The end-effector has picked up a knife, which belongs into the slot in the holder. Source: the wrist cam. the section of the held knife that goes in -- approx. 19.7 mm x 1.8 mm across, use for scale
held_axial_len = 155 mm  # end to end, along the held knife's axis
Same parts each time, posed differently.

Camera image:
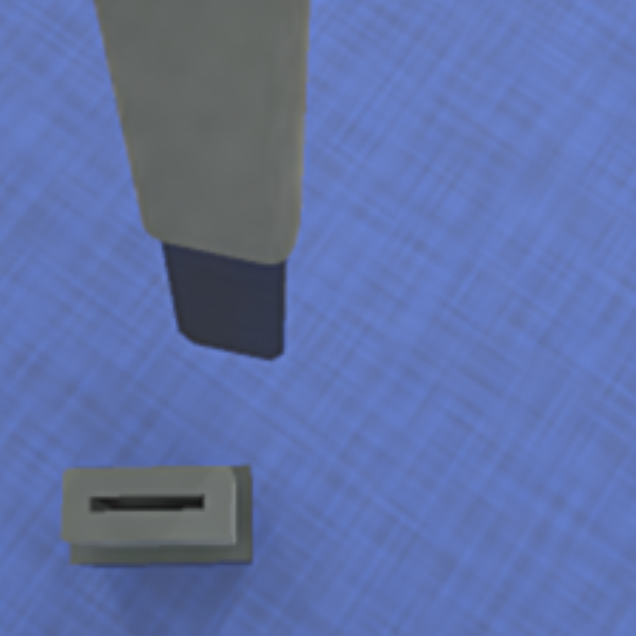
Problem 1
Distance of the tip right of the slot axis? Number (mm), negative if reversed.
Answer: +14.6
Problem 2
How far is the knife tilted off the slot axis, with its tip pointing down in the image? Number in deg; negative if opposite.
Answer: +8
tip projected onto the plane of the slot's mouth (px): (232, 351)
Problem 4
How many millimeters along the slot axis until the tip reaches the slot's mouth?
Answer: Unclear when looking along the axis: probably 0 to 17 mm. A look from the side would settle it.

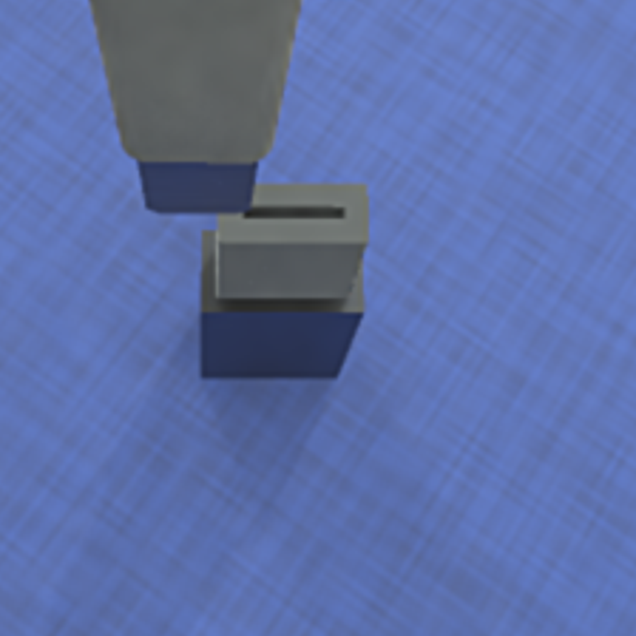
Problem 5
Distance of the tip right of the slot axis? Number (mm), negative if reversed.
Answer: -18.7
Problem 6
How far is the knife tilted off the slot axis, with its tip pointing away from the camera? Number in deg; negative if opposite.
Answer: +7
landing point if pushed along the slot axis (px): (198, 228)
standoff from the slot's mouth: 10.6 mm

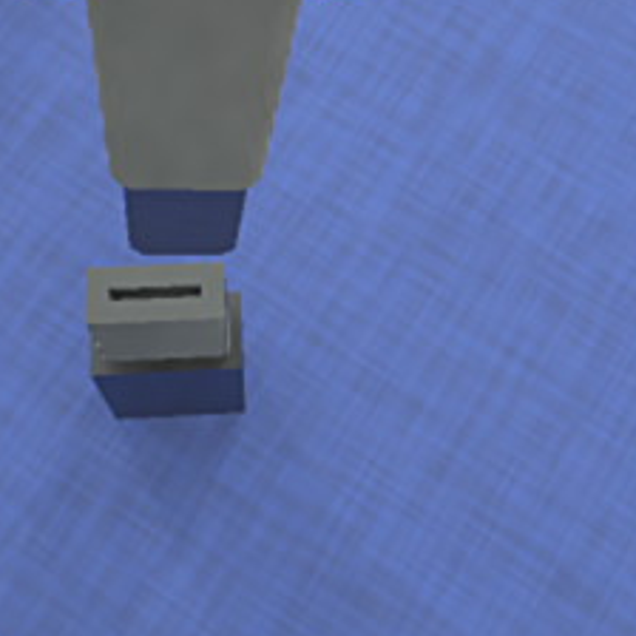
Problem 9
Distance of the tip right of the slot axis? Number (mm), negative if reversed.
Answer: +8.4
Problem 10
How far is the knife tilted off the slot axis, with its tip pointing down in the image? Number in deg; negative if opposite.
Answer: -2
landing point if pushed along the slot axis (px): (192, 305)
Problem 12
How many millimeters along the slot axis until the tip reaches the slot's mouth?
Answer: Unclear when looking along the axis: probably 31 to 65 mm. A look from the side would settle it.

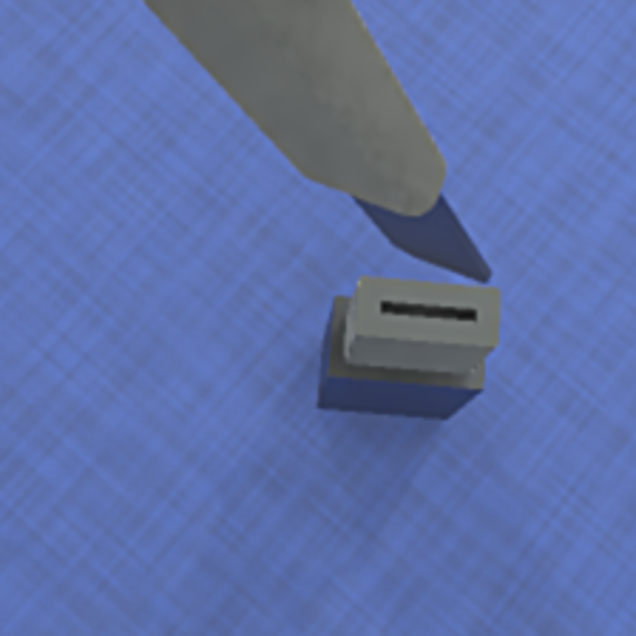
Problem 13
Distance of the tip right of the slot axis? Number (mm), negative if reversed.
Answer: +0.1
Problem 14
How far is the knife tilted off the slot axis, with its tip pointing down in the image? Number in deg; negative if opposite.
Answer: +2
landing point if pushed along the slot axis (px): (429, 301)
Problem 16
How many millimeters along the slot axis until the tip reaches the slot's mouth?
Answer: Unclear when looking along the axis: probably 21 to 54 mm. A look from the side would settle it.

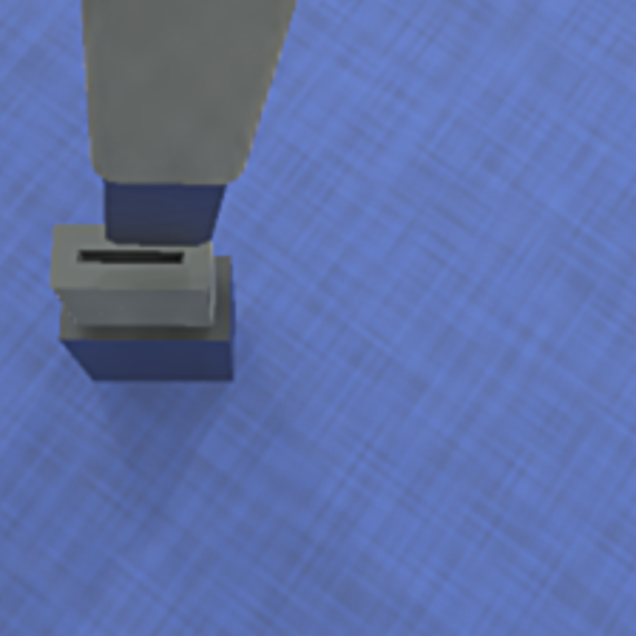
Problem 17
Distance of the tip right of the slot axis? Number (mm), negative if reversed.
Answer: +5.5
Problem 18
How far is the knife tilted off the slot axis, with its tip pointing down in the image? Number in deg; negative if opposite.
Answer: 0
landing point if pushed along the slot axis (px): (159, 250)
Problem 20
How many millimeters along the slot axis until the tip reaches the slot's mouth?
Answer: Unclear when looking along the axis: probably 0 to 24 mm. A look from the side would settle it.

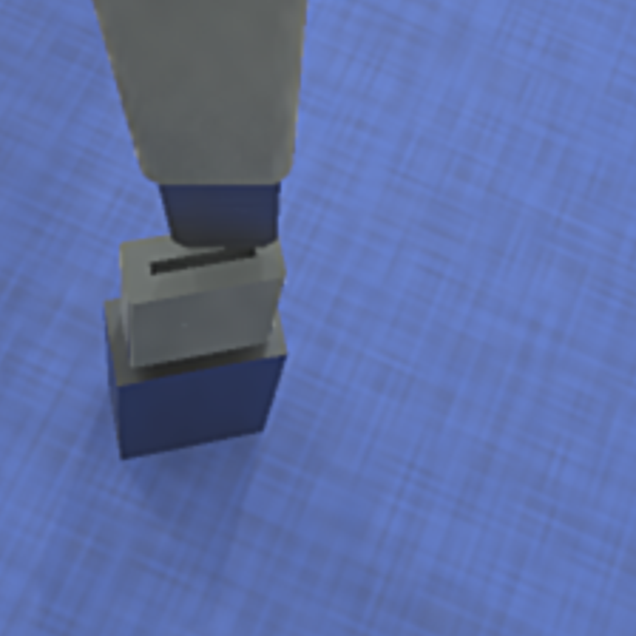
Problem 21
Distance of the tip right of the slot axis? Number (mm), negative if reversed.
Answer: +3.9
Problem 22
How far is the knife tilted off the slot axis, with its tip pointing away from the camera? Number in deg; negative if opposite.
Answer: +9
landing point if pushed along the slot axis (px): (225, 248)
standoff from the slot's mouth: 1.3 mm

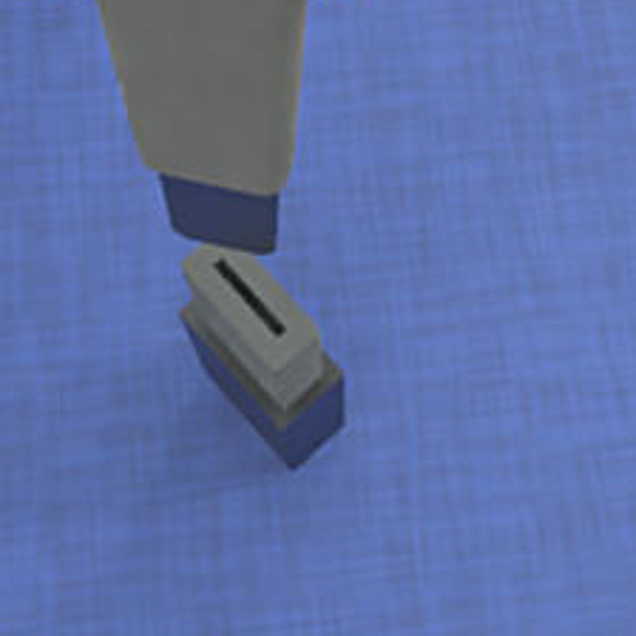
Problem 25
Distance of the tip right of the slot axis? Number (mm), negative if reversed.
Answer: -3.4
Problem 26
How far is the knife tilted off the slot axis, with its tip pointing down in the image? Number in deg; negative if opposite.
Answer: -4
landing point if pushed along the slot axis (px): (234, 276)
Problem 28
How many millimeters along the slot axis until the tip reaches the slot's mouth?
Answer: Unclear when looking along the axis: probably 9 to 42 mm. A look from the side would settle it.

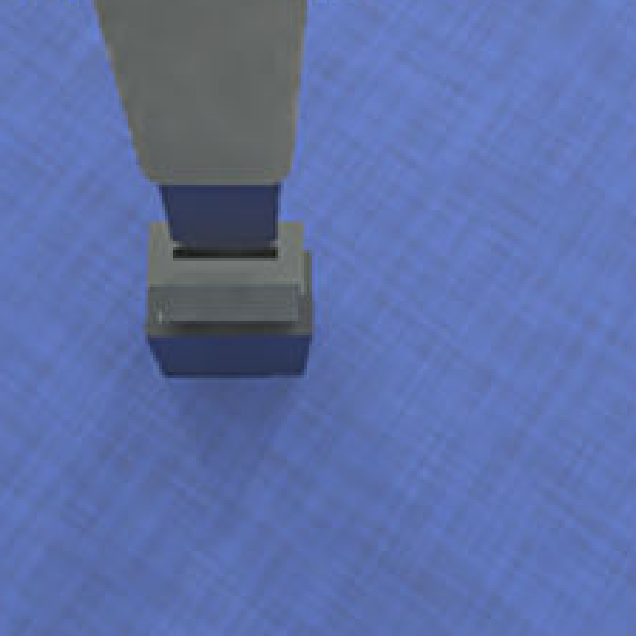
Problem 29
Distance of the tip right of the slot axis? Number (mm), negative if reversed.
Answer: 0.0
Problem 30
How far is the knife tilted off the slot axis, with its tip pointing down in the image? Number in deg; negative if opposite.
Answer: 0
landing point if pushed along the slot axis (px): (226, 252)
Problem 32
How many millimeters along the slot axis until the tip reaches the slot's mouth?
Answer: Unclear when looking along the axis: probably 0 to 24 mm. A look from the side would settle it.
